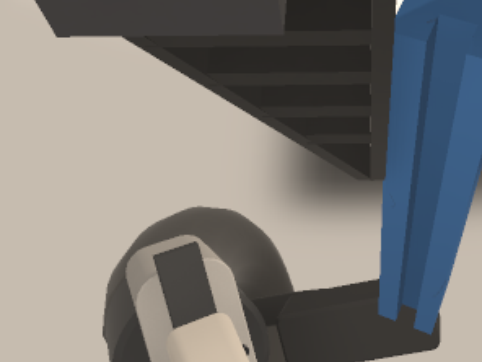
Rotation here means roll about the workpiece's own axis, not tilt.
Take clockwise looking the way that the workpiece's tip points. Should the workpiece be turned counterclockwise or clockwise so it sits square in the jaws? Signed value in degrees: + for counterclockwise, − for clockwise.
22
